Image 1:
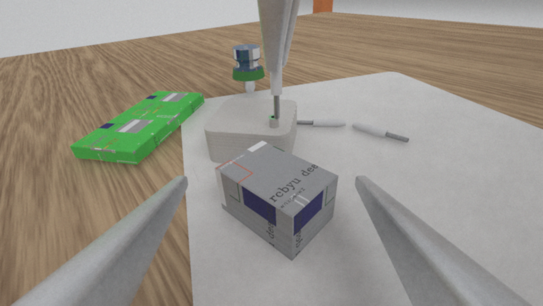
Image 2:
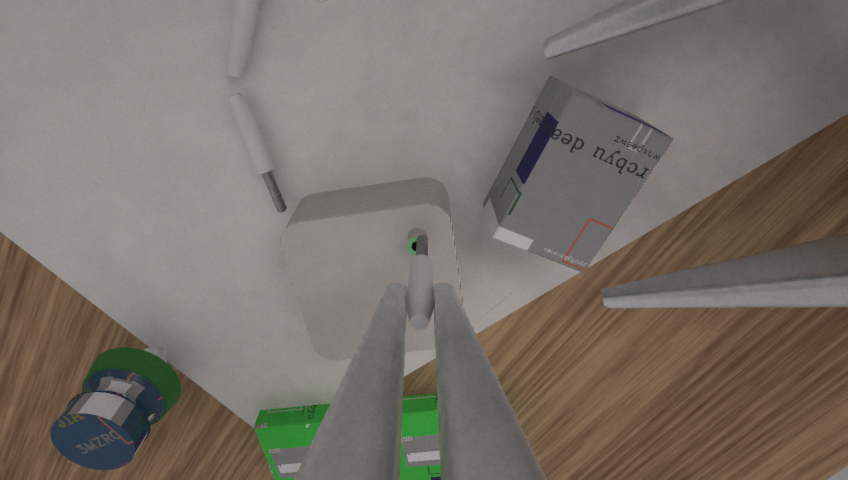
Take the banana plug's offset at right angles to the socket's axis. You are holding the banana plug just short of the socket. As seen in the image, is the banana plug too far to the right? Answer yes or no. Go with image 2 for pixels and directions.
Yes

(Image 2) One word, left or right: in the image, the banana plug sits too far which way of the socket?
right

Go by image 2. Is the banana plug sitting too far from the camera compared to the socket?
No
